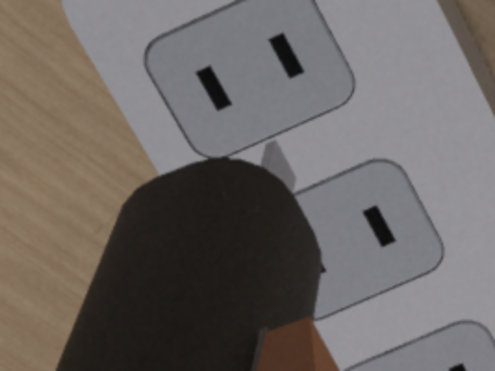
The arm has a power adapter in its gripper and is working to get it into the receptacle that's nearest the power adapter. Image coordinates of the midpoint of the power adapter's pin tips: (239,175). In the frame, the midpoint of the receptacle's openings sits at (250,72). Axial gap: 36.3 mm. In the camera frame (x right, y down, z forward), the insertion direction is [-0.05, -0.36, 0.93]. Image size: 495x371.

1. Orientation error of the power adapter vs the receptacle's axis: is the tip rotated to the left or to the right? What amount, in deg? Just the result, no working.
3.0° right

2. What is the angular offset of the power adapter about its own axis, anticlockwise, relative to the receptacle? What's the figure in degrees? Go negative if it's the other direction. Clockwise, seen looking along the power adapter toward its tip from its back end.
-1.0

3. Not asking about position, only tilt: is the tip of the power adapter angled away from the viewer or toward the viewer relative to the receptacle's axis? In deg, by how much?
2.4° toward

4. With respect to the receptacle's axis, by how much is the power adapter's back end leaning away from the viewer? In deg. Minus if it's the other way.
+2.4

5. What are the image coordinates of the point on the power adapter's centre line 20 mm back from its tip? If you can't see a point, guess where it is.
(217,253)

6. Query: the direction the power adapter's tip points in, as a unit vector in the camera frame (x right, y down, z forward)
[0.01, -0.39, 0.92]

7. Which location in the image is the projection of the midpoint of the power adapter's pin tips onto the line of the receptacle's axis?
(231,176)

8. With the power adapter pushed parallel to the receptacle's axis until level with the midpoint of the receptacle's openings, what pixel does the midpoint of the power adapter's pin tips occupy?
(256,71)
